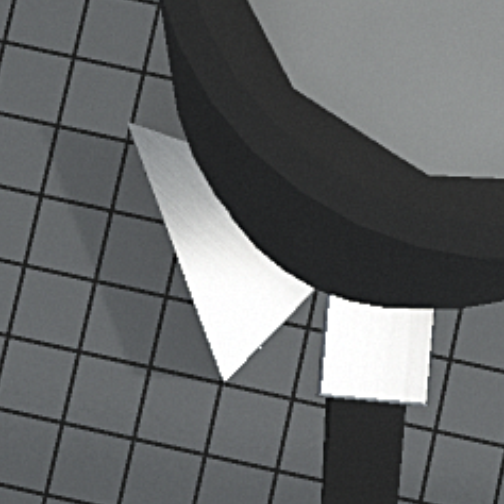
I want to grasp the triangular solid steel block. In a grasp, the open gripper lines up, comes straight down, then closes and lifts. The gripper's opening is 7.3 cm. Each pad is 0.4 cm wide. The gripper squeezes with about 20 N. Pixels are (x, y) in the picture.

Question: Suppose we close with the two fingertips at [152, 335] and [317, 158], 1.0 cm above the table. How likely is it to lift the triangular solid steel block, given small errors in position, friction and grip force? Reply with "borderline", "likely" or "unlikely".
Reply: borderline
